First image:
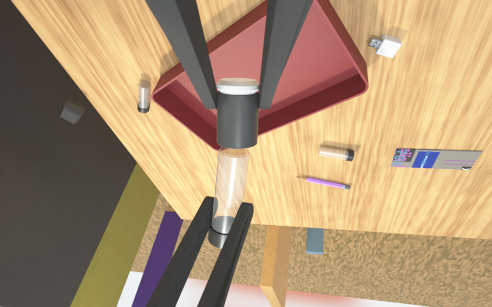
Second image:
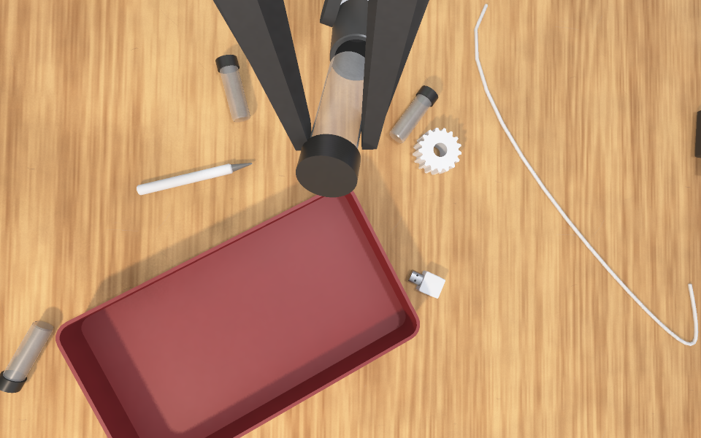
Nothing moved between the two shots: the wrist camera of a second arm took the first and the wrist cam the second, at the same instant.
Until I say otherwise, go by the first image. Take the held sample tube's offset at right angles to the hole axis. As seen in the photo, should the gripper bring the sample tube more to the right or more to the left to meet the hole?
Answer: It should bring it more to the right.
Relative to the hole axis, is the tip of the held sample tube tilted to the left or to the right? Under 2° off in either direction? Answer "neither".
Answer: Right
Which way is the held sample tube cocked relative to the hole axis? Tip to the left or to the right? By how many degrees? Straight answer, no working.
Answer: 5° right
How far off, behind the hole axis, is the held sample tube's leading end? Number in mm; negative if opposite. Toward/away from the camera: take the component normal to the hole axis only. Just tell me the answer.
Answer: 1.6
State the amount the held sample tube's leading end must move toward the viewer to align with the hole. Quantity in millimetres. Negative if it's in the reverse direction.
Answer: 1.6
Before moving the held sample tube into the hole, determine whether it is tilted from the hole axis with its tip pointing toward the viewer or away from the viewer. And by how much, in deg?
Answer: 3° toward
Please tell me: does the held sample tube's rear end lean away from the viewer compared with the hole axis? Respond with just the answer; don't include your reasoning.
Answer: Yes
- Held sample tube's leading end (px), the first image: x=234, y=149
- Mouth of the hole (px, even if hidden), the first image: x=237, y=142
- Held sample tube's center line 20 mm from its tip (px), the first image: x=229, y=189
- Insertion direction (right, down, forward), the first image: [0.02, -0.94, -0.33]
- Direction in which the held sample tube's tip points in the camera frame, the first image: [0.12, -0.92, -0.37]
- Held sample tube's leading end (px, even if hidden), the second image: x=350, y=68
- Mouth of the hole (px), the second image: x=356, y=59
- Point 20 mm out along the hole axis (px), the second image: x=354, y=97
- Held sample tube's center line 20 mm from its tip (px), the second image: x=341, y=108
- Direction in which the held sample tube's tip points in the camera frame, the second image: [0.13, -0.80, 0.58]
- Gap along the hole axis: 3.8 mm
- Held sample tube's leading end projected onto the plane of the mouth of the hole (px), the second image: x=350, y=61
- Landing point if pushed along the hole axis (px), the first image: x=234, y=141
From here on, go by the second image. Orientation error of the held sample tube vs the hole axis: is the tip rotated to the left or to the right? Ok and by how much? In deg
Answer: 6° right
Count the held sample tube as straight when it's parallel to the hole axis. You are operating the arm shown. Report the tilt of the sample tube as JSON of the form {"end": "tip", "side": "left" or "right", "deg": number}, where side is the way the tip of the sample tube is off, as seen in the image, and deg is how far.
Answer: {"end": "tip", "side": "right", "deg": 6}
